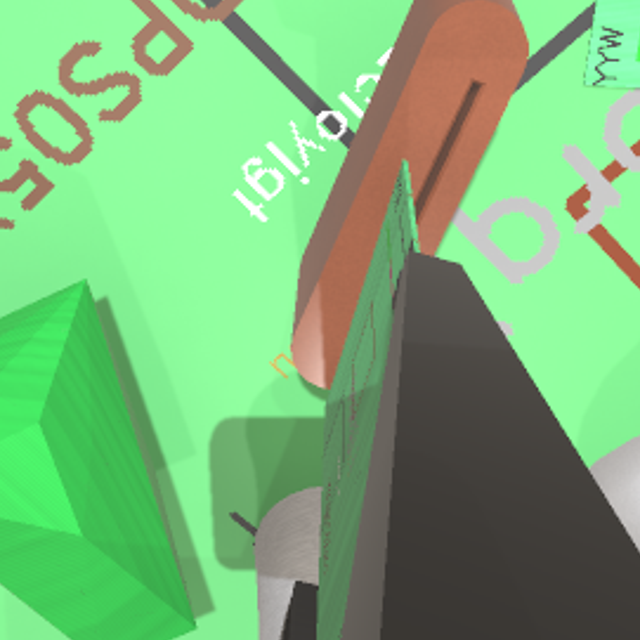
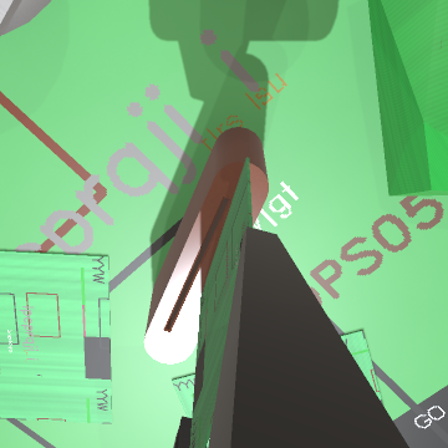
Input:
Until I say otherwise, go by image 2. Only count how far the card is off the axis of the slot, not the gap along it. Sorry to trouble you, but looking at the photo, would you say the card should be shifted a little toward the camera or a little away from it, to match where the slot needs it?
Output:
away

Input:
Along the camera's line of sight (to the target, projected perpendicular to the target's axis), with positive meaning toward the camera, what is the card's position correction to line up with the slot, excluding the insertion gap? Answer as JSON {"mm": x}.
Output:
{"mm": -15}

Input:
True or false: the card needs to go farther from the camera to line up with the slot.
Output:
True

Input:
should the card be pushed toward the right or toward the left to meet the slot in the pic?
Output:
toward the left

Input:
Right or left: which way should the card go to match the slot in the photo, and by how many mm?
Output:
Left, 9 mm

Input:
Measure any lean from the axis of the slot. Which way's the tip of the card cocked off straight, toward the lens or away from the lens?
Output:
Toward

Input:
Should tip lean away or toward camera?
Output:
away

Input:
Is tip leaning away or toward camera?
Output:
toward

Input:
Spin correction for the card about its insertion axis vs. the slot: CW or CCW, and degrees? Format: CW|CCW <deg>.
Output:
CW 7

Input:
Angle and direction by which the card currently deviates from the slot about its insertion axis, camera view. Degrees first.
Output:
7° counterclockwise
